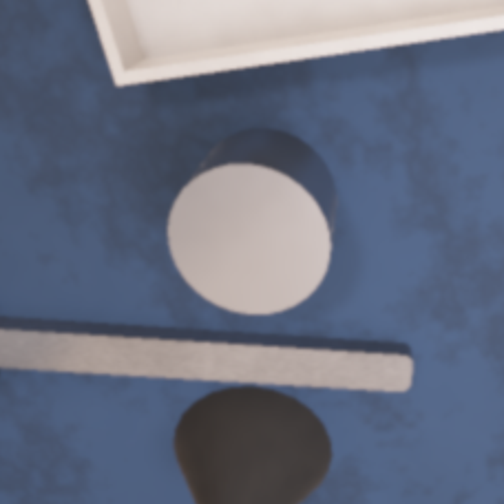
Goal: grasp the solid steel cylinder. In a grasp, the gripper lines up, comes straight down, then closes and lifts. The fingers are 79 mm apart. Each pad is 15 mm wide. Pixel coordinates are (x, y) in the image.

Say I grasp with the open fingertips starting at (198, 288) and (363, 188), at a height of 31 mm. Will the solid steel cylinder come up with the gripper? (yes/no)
yes
